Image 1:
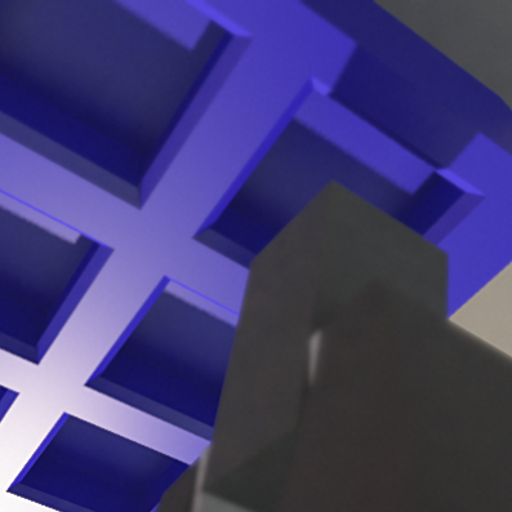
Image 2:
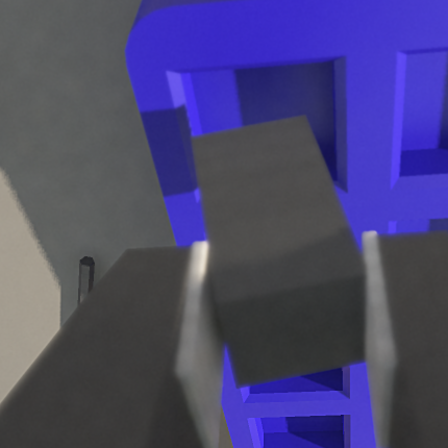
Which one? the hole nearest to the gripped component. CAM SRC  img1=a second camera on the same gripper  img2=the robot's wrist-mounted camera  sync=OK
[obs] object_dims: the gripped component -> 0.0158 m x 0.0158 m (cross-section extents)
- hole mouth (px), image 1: [335, 217]
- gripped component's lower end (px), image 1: [346, 257]
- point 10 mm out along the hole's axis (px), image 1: [337, 268]
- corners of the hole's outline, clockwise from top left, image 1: [314, 94], [468, 198], [351, 315], [208, 235]
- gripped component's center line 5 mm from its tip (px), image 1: [343, 290]
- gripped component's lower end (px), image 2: [254, 170]
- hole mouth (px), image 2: [264, 136]
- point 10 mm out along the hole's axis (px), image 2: [262, 178]
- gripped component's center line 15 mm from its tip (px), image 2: [273, 242]
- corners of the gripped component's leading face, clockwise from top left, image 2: [190, 136], [305, 114], [310, 201], [209, 220]
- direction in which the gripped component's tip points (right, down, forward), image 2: [-0.17, -0.66, 0.73]
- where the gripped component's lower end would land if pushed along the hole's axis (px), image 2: [256, 134]
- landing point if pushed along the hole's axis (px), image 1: [344, 213]

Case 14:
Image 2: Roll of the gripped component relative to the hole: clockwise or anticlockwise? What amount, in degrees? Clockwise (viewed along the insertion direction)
0.0°

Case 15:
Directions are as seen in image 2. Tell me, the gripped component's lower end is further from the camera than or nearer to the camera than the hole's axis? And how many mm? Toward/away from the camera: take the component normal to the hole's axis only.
0.4 mm nearer

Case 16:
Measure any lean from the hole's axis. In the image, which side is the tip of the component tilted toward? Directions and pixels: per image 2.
Left

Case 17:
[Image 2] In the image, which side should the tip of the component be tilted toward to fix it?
Right

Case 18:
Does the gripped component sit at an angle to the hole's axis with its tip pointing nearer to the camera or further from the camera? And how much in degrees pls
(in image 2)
1.3° further
